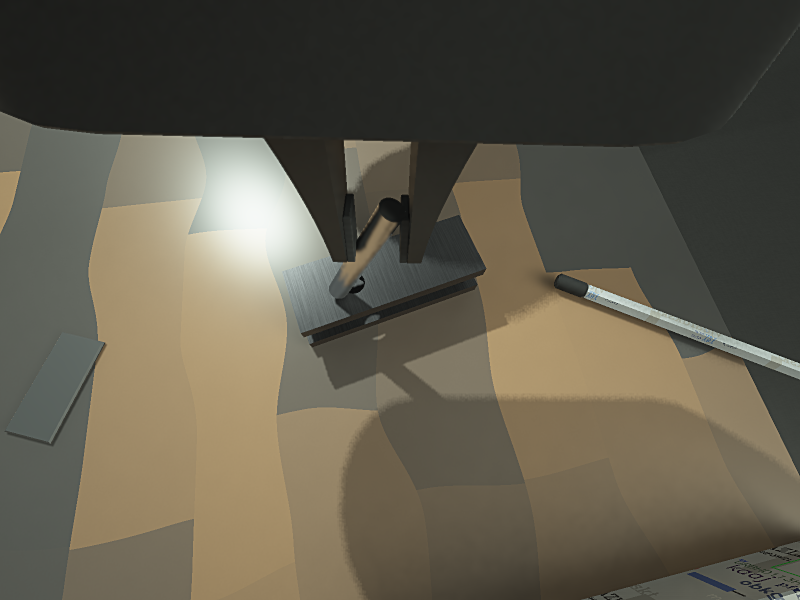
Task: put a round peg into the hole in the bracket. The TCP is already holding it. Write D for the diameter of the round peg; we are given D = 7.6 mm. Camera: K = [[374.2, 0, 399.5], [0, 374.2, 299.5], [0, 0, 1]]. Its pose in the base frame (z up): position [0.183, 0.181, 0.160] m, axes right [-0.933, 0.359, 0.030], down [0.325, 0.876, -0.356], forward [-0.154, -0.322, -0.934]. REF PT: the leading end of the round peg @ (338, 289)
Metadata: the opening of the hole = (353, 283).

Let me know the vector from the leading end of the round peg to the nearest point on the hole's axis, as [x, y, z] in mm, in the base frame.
[-6.4, -1.7, 0.0]
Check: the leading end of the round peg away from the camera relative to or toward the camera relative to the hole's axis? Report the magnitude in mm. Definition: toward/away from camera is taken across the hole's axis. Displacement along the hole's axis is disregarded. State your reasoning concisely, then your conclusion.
Tip at (338, 289), hole at (353, 283)
Gap along the axis ≈ 2.5 mm
Pushed straight in, it lands at (339, 292)
Its miss has a component of 5.1 px toward the camera
Scale that way ≈ 2.32 px/mm
Offset = 5.1 / 2.32 = 2.2 mm
So: toward, 2.2 mm
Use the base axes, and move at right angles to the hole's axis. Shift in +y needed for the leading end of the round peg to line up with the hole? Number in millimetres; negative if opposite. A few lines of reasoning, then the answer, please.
Move right ≈ 6.2 mm, along [-1.00, 0.08, 0.00]
Move away from the camera ≈ 2.2 mm, along [-0.08, -1.00, 0.00]
y: 6.2 × 0.08 + 2.2 × -1.0 = -1.7 mm
So: -1.7
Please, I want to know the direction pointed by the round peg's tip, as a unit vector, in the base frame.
[0.35, -0.11, -0.93]
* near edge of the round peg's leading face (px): (340, 298)
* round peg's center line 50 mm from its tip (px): (384, 221)
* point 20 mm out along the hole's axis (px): (348, 260)
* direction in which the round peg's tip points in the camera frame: [-0.39, 0.35, 0.85]
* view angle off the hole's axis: 24 degrees
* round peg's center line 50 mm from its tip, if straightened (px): (314, 216)
